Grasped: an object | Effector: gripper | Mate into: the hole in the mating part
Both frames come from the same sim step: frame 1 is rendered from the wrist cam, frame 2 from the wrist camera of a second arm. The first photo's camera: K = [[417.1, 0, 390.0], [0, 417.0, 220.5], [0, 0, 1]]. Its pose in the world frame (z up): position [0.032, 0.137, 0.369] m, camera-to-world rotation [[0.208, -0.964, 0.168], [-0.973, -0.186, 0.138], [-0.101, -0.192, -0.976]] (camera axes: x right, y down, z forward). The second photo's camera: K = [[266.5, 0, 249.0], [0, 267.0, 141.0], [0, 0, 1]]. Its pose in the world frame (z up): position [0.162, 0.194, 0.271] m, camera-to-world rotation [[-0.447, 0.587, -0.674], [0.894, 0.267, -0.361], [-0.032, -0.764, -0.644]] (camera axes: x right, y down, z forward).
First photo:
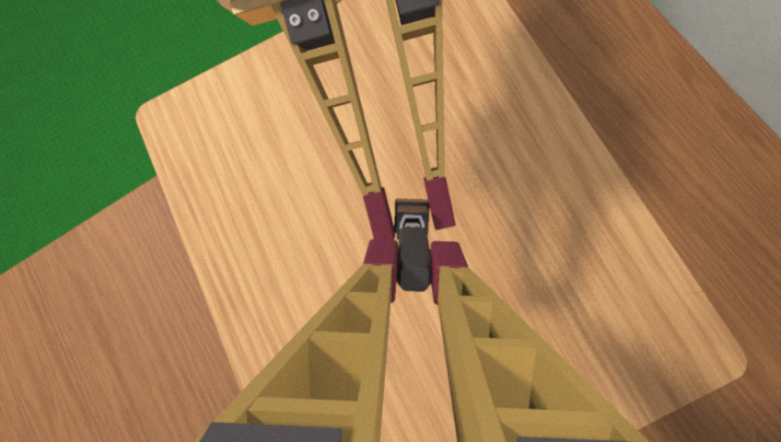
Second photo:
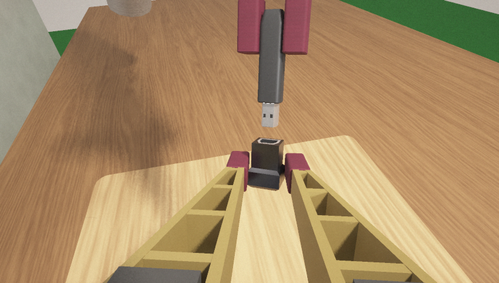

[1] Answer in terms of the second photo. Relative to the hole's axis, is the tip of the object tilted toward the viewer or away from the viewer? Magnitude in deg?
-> 0°
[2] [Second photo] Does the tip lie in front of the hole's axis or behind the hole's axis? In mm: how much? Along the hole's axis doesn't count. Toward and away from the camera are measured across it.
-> 0.0 mm
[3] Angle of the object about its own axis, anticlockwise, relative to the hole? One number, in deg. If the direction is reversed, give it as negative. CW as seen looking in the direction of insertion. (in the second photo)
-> 0
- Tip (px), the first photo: (412,231)
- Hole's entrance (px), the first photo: (412,226)
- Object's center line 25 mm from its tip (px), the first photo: (413,249)
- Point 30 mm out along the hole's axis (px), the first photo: (413,247)
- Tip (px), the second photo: (269,125)
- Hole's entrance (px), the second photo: (268,141)
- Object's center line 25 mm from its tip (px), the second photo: (271,75)
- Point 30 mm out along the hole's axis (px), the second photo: (271,82)
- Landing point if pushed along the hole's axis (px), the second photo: (268,141)
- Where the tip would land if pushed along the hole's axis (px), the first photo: (412,226)
